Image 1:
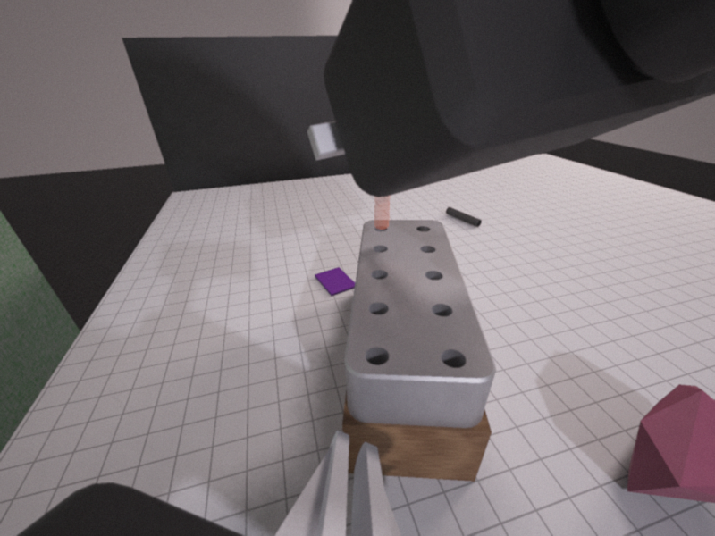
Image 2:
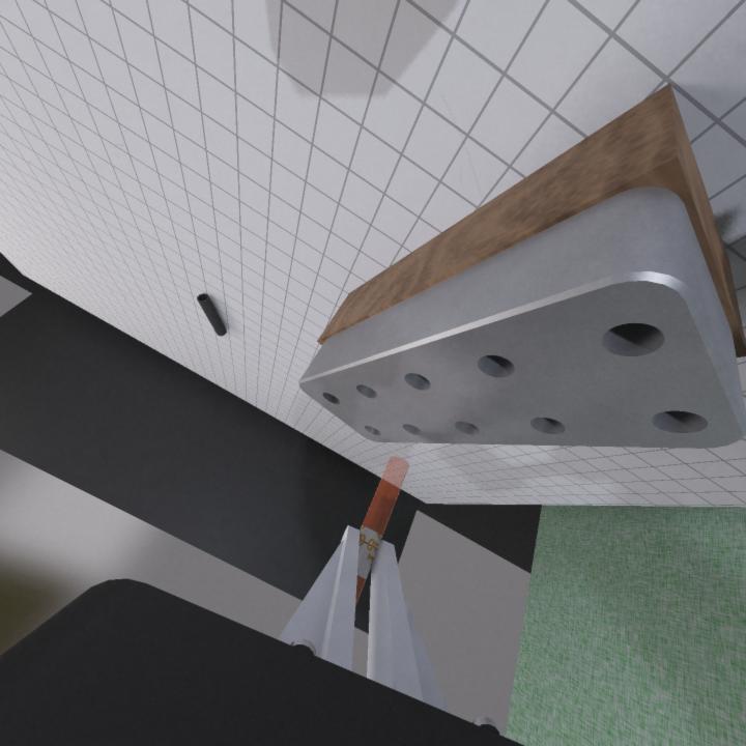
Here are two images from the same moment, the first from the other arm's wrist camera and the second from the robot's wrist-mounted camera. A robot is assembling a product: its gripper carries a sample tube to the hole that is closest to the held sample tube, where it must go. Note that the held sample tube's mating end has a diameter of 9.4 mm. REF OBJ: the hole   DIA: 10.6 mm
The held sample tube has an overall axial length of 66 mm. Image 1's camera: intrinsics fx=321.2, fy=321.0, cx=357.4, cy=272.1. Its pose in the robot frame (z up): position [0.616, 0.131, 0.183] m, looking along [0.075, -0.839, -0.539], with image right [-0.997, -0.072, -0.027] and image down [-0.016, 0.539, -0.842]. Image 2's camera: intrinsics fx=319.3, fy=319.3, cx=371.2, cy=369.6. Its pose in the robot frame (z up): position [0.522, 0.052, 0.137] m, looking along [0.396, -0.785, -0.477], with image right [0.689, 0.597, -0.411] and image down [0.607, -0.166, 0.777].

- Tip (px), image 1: (381, 226)
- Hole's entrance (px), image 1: (380, 248)
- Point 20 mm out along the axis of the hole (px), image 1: (380, 221)
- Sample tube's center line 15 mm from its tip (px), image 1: (382, 205)
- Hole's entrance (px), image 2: (412, 429)
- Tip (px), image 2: (400, 460)
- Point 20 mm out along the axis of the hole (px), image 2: (397, 466)
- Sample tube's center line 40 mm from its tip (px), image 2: (364, 550)
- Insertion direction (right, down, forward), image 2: [0.41, -0.78, 0.48]
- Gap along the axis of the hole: 17.2 mm
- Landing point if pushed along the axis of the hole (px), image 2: (413, 428)
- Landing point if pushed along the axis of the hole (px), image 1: (381, 249)

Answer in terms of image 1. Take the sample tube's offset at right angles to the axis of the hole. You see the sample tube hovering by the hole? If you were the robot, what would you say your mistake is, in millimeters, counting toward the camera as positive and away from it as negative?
+1.1 mm

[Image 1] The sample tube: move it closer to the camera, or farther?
Farther

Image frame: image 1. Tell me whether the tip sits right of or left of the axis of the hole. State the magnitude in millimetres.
Right, 0.8 mm
